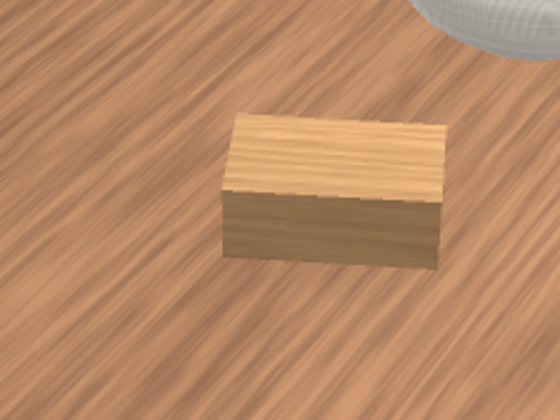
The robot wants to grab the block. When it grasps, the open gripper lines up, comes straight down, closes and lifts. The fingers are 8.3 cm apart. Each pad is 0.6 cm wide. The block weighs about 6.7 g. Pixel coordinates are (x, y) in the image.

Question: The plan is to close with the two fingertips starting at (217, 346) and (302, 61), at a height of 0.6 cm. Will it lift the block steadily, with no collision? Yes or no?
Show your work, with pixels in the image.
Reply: Way in: clear.
The fingers overlap it by 0.8 cm from their tips.
Width at the pads: 2.2 cm
Once gripped, the pads press on it head-on.
Weight: about 6.7 g
Center of mass: (335, 190), 1.2 cm horizontally from the middle of where it's gripped
The pads can hold that.
Answer: Yes
